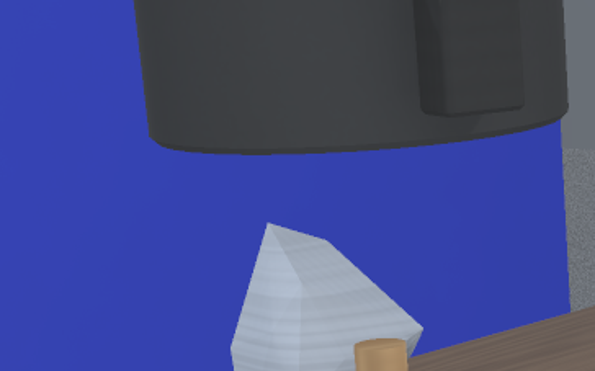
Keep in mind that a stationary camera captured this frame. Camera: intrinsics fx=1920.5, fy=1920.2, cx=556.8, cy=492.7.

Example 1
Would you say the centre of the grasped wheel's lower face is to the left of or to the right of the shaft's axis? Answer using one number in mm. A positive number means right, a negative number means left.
0.0

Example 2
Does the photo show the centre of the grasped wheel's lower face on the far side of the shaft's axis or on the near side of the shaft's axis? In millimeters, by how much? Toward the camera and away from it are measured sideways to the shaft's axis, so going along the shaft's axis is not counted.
near side, 0.2 mm

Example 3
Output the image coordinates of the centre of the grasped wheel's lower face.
(361, 126)

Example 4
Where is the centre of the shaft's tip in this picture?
(379, 343)

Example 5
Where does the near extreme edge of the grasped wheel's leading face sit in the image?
(363, 152)

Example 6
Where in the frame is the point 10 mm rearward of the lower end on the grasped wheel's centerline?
(354, 41)

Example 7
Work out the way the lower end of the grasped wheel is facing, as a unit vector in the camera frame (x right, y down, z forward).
[0.05, 0.95, 0.30]

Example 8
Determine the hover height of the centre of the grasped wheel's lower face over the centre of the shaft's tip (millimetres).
26.7 mm

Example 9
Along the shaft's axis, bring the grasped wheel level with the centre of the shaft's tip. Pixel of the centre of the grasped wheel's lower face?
(379, 344)

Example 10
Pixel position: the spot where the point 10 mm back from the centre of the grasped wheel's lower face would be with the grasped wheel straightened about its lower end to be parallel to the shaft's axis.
(354, 41)

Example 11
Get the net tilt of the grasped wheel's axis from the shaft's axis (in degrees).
0°
